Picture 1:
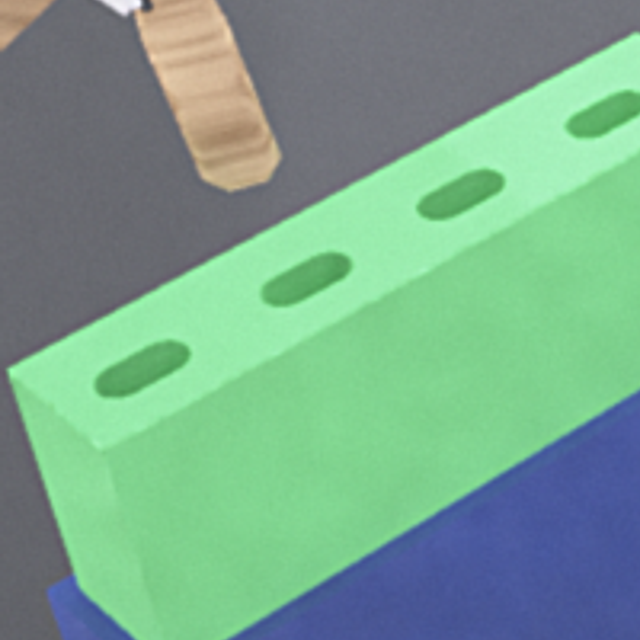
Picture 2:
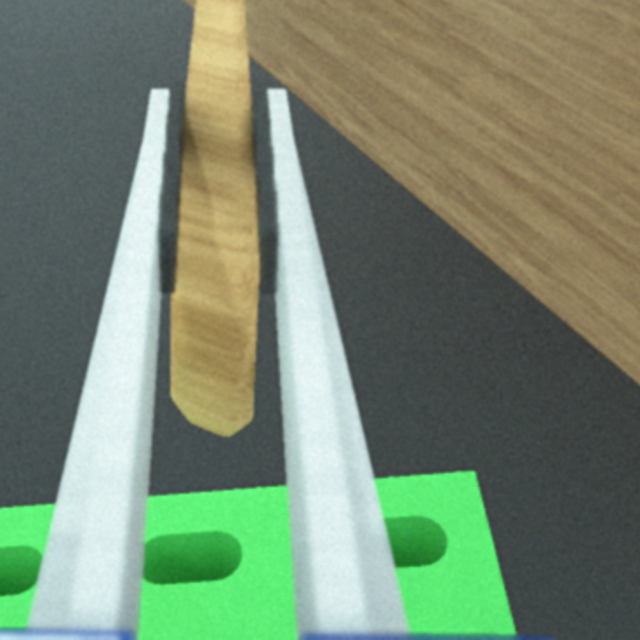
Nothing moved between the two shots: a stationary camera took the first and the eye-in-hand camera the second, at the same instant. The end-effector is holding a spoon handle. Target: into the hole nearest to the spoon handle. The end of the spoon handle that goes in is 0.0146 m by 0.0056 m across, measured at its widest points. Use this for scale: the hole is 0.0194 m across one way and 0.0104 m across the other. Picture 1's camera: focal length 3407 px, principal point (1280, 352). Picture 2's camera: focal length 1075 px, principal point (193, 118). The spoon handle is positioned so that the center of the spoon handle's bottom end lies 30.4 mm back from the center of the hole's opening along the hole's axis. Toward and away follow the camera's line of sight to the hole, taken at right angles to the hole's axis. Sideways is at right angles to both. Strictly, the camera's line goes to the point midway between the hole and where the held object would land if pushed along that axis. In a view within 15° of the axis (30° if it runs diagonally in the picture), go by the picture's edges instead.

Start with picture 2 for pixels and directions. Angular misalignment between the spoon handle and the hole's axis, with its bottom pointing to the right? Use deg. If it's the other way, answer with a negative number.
-9
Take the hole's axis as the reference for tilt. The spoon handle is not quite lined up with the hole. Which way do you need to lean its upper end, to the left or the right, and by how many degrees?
To the left, 9°
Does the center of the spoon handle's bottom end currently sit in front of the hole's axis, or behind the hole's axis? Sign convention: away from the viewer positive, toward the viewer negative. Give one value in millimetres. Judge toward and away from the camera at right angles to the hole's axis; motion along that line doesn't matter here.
1.5
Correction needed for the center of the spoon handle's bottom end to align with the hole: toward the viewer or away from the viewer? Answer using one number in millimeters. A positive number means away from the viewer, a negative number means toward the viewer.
-1.5
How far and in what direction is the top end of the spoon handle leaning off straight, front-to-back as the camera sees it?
3° away from the camera
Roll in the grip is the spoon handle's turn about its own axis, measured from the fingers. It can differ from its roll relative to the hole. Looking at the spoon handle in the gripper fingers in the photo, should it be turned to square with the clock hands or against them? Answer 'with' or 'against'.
against
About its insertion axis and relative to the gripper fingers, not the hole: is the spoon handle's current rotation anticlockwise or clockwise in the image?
clockwise
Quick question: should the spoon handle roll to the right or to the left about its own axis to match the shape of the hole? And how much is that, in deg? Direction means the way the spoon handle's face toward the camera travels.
29° right
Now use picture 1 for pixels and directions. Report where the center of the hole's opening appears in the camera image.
(306, 279)
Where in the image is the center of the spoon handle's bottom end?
(246, 179)
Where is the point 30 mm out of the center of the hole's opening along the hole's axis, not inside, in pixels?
(275, 155)
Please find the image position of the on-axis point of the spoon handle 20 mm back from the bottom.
(215, 104)
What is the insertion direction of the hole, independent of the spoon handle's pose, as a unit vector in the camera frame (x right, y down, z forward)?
[0.01, 0.76, 0.65]
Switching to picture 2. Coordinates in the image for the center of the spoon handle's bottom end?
(211, 423)
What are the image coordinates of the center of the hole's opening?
(189, 557)
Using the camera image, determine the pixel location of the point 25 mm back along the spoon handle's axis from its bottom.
(214, 301)
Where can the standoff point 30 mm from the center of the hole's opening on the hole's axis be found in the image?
(163, 442)
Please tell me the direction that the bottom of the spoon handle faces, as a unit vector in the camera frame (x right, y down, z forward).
[-0.01, 0.89, 0.46]
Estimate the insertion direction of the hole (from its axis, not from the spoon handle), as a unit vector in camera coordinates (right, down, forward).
[0.14, 0.84, 0.52]
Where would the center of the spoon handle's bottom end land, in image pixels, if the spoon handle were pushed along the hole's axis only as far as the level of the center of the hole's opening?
(233, 539)
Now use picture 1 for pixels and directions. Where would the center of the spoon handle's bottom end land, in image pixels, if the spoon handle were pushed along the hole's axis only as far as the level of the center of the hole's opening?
(279, 305)
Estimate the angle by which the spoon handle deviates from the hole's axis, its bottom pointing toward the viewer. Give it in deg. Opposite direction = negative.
-8
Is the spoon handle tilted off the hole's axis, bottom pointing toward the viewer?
No
